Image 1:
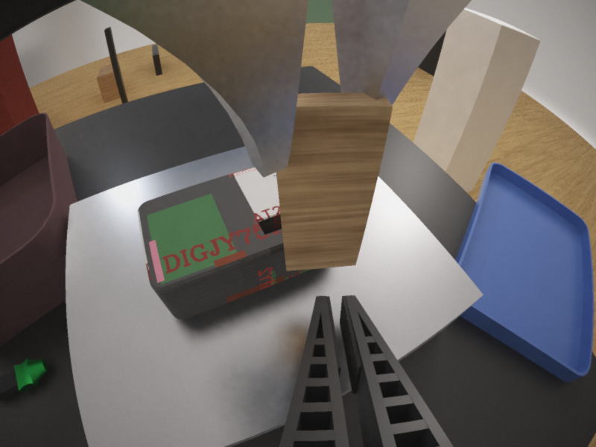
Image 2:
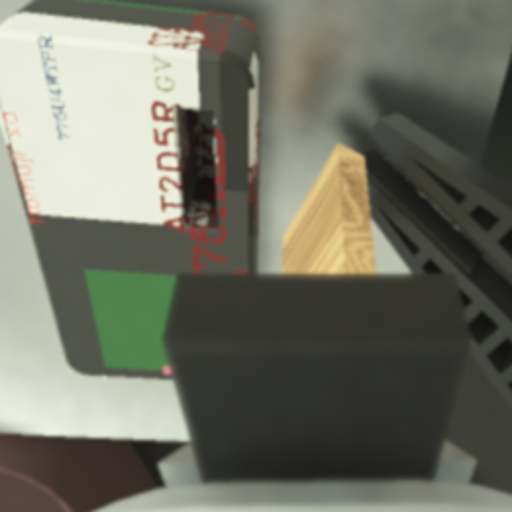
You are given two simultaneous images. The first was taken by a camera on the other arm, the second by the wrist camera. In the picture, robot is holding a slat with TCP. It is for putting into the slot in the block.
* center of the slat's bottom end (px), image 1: (320, 261)
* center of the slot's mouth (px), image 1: (289, 217)
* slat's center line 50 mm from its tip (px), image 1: (328, 150)
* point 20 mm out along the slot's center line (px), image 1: (291, 182)
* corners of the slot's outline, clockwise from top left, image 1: (257, 221), (312, 202), (321, 213), (264, 234)
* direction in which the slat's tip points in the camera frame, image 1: [0.02, 0.62, 0.78]
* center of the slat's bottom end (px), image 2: (321, 198)
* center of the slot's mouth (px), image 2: (197, 173)
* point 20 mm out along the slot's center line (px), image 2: (185, 219)
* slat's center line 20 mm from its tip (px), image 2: (322, 253)
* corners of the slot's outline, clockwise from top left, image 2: (175, 108), (213, 112), (217, 230), (184, 227)
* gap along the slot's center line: 4.2 mm
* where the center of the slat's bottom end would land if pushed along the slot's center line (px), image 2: (321, 189)
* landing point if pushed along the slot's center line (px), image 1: (319, 267)
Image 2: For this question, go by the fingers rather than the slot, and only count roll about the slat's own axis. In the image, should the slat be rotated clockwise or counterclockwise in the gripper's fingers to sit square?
counterclockwise
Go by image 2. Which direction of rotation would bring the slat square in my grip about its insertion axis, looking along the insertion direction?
Counterclockwise
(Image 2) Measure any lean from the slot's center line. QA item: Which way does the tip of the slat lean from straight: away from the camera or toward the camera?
The tip leans 5° toward the camera.
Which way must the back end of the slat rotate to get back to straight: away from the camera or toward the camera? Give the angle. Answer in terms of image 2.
Toward the camera, 5°
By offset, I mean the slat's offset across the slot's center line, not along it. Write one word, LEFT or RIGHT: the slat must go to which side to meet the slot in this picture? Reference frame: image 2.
LEFT
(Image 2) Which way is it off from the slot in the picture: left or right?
Right
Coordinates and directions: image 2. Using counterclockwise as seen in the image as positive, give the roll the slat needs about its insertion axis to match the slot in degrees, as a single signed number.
23
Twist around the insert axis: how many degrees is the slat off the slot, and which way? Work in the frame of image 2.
23°, clockwise
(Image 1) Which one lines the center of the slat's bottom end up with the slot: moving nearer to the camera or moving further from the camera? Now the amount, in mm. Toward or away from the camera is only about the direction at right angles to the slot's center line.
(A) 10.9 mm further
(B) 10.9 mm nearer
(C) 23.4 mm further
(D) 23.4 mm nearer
C
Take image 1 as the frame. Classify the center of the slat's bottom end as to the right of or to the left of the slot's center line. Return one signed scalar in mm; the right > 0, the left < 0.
13.9
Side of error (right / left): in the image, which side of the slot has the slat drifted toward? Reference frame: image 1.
Right
